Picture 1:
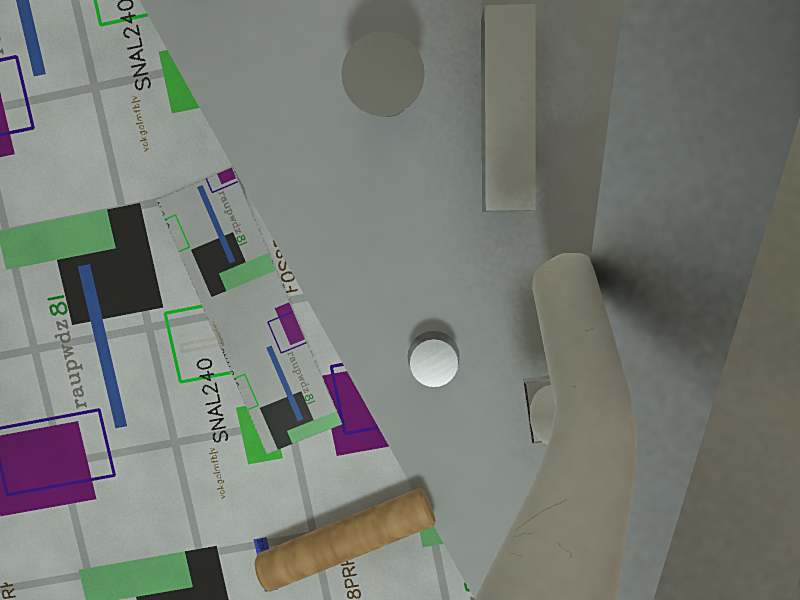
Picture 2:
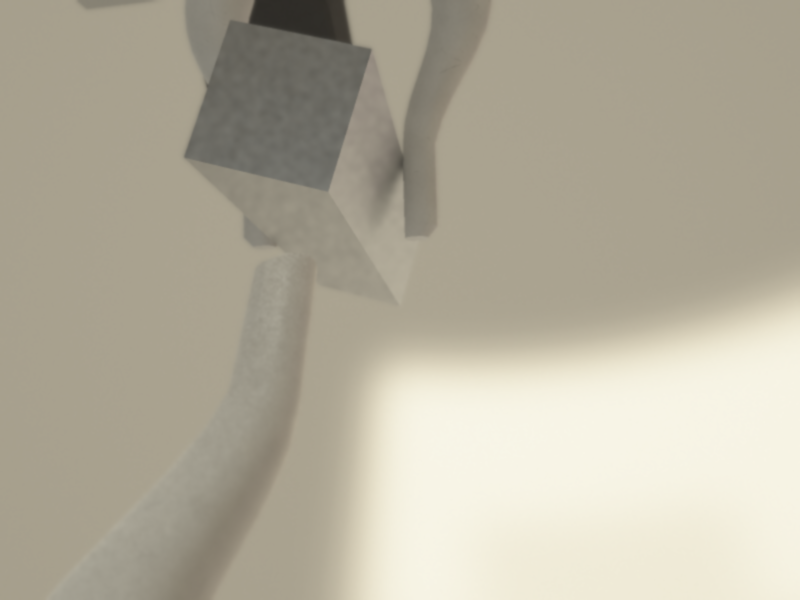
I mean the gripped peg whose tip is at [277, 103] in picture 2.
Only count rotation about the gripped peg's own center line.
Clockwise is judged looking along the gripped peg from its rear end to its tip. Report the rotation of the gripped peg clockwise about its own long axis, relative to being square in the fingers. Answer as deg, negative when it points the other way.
-16.6
